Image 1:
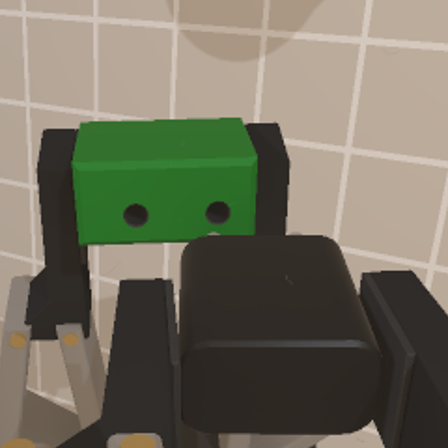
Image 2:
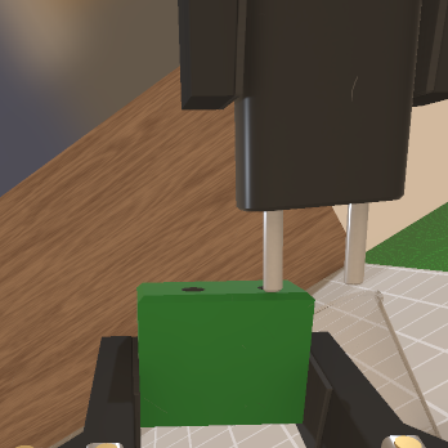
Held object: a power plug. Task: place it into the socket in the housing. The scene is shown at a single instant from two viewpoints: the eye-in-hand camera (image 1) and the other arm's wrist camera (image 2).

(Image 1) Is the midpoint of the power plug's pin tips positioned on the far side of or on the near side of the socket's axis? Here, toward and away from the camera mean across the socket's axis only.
far side

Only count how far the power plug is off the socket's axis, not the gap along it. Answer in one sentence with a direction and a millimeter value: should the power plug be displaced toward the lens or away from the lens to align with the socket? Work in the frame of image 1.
It should be displaced 10.3 mm toward the lens.
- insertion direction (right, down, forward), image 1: [-0.04, -0.54, 0.84]
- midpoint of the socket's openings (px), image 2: (231, 288)

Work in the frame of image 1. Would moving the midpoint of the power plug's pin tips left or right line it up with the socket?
left

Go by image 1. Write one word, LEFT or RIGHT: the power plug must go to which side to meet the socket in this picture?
LEFT
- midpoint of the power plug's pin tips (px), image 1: (254, 239)
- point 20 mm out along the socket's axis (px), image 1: (181, 251)
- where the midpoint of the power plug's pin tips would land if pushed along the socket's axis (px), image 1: (253, 237)
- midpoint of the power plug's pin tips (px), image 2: (312, 287)
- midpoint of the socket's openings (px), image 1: (177, 214)
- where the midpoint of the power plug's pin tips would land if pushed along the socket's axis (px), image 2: (312, 292)
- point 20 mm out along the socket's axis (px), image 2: (235, 203)

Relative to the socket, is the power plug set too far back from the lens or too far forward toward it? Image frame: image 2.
Too far forward toward the lens, 1.7 mm.

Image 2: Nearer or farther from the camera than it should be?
nearer
